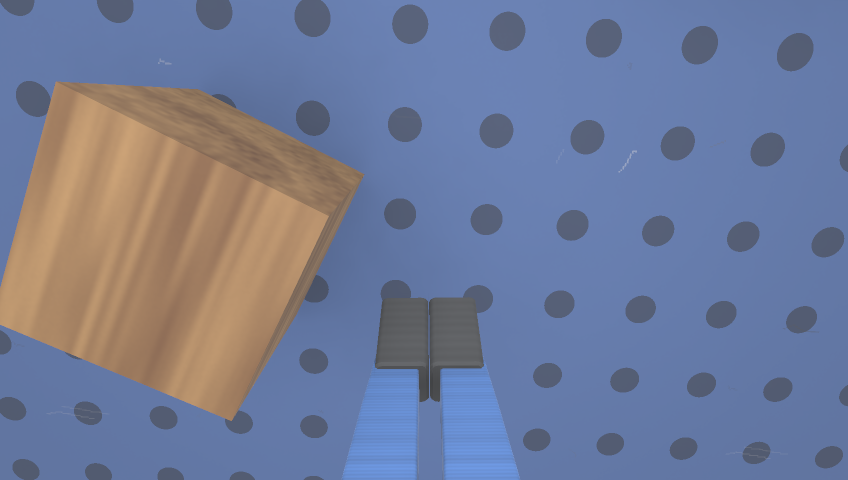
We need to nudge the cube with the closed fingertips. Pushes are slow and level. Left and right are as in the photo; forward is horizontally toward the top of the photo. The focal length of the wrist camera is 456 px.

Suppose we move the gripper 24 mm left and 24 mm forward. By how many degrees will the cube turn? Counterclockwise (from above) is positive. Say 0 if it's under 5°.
23
